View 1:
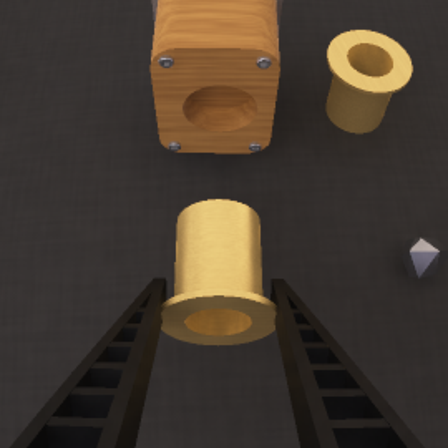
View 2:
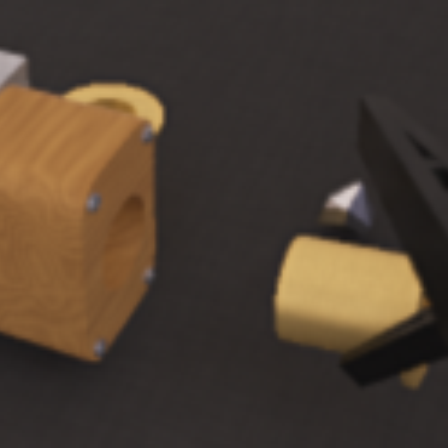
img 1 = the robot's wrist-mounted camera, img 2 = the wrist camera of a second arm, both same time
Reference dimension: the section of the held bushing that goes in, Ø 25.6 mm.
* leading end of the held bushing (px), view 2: (293, 287)
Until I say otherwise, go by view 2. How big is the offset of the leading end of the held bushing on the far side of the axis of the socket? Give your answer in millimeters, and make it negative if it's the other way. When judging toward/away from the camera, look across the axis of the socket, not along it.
-0.9
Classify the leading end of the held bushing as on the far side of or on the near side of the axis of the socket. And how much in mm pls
near side, 0.9 mm
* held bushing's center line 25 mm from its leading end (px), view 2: (392, 307)
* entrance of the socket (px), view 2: (124, 243)
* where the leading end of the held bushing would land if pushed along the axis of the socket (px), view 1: (220, 107)
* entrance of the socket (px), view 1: (220, 109)
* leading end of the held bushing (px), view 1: (218, 223)
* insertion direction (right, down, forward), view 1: [0.00, -0.95, 0.32]
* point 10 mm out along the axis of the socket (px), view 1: (219, 132)
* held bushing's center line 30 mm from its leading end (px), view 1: (218, 311)
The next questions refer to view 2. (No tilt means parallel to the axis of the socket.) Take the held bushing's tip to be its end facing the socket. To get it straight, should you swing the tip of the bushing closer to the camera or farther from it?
closer
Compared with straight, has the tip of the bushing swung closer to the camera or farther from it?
farther
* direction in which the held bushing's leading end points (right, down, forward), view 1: [-0.02, -0.91, 0.42]
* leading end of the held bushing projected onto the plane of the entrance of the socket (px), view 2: (124, 239)
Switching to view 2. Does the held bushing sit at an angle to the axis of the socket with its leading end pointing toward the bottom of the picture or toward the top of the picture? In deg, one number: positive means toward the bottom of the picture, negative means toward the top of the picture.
4
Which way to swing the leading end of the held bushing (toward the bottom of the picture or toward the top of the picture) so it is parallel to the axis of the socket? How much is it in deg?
up, 4°
